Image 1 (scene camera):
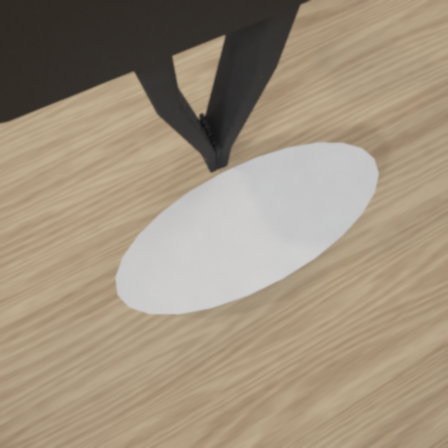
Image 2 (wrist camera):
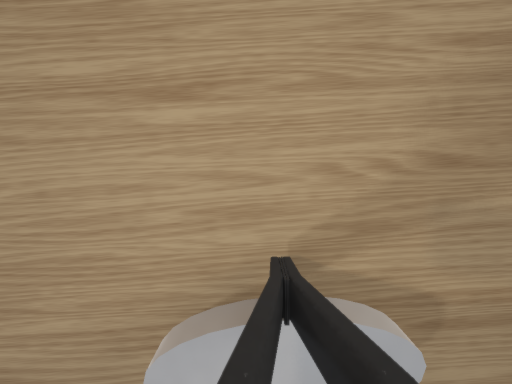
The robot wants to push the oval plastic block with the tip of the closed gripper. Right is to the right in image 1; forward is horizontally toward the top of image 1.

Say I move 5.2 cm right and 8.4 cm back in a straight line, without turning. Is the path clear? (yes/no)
no
